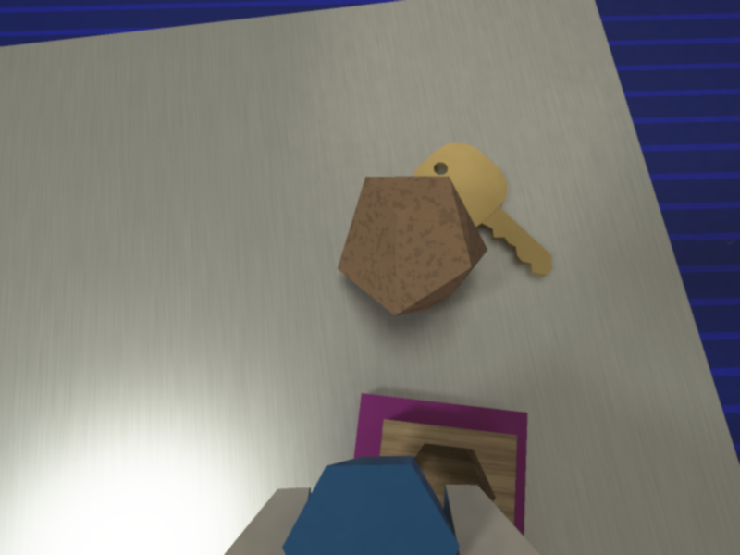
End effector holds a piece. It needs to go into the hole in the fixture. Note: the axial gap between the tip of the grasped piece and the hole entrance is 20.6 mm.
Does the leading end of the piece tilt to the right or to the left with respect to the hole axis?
right
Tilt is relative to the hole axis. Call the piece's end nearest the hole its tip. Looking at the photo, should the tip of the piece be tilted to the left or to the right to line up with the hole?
To the left.
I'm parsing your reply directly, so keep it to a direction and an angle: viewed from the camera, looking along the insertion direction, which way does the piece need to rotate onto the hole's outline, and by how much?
clockwise 7.6°
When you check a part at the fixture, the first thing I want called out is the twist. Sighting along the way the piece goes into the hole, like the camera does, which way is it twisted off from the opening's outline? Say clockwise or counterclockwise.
counterclockwise
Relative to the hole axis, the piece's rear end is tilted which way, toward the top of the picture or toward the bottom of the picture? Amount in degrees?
up, 0.5 degrees
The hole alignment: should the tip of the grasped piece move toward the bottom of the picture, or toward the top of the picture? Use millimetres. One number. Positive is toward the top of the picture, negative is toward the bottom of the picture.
0.2
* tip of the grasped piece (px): (388,504)
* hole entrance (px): (445,491)
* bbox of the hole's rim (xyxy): [398, 443, 493, 540]
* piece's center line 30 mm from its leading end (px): (375,534)
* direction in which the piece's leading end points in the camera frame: [0.08, 0.29, 0.95]
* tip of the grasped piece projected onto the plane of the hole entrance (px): (385,491)
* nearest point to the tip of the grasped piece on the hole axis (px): (461,503)
